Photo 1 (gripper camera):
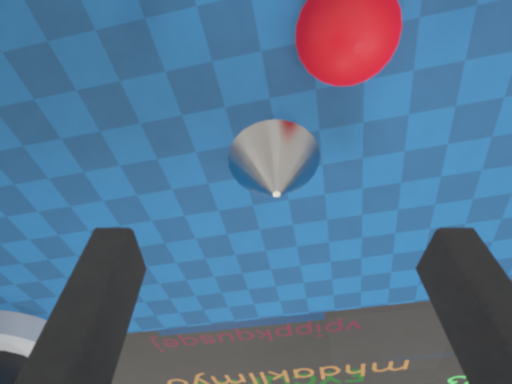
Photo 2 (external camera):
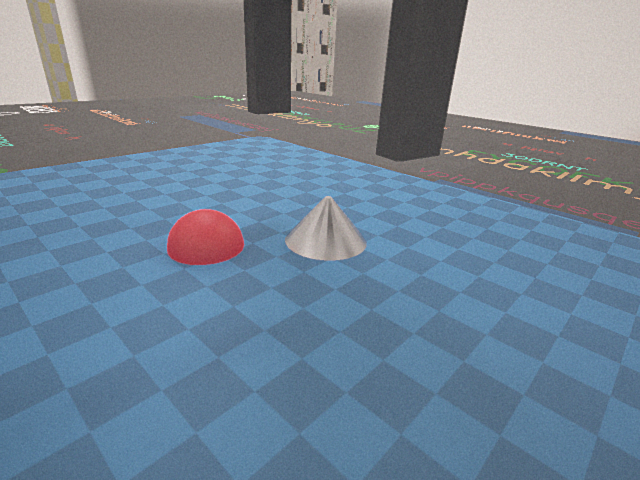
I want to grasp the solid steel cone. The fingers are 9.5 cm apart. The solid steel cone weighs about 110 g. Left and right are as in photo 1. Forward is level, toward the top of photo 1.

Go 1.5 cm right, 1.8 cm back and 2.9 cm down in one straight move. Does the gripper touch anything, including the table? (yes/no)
no
